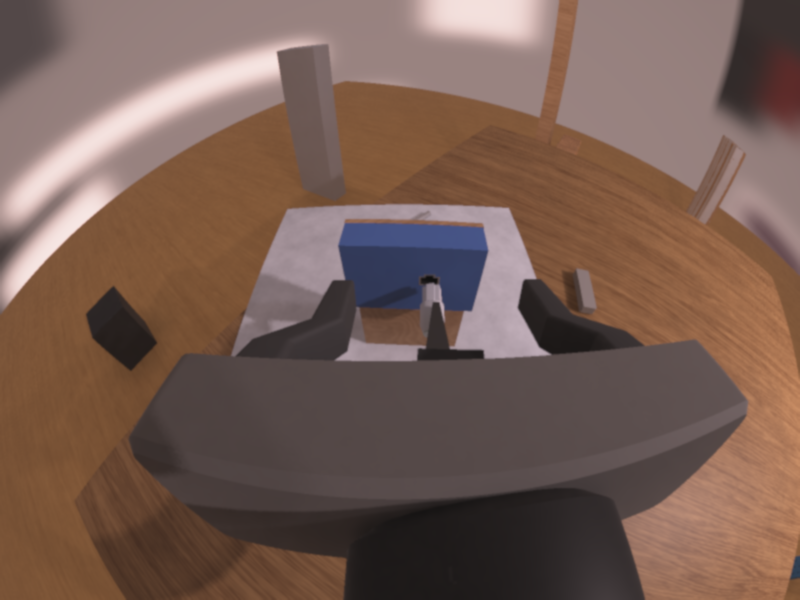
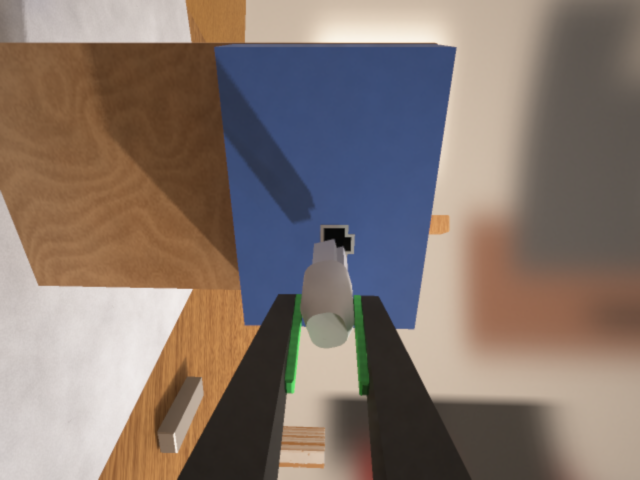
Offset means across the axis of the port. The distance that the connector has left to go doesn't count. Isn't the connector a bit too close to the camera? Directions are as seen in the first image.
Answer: No
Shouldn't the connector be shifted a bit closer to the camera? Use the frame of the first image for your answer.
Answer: Yes
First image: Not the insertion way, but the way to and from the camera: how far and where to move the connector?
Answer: 1.8 mm closer to the camera
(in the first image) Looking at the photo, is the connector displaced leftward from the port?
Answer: No
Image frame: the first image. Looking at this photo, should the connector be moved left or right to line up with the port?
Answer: It should be moved left.
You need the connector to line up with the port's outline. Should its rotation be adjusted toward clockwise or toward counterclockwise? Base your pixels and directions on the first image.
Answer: It should be adjusted toward clockwise.
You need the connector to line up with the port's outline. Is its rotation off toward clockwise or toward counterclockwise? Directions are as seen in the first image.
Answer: It's off toward counterclockwise.
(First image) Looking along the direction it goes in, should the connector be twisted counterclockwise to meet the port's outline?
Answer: No.
